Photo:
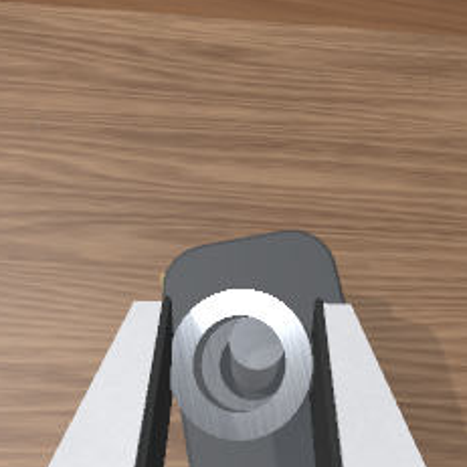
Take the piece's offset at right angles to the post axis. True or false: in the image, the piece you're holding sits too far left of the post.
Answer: True
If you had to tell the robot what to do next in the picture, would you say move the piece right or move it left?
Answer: I'd say move it right.
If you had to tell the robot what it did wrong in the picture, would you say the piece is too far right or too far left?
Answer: I'd say it's too far left.
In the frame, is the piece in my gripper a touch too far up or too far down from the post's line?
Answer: down
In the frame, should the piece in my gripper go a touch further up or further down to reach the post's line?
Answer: up
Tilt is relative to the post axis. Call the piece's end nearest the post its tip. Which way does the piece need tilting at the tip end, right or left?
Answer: Left
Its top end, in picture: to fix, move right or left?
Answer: right
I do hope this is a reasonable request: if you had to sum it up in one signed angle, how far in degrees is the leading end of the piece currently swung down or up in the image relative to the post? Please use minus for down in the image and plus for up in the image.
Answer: +7.8°
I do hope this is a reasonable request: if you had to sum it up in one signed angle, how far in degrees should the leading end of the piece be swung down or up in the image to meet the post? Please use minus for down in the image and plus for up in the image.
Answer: -7.8°
